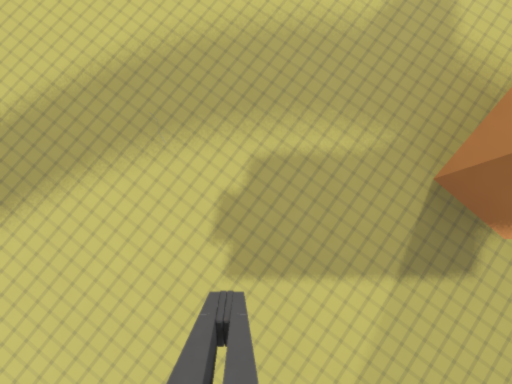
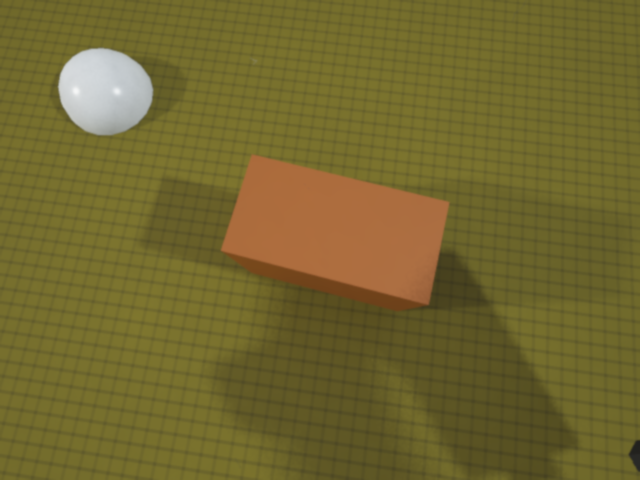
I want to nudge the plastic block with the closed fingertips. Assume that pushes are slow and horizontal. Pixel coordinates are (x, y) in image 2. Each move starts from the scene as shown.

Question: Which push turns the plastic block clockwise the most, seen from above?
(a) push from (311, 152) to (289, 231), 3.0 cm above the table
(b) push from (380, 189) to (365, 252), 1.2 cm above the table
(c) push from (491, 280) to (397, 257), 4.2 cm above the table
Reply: (b)
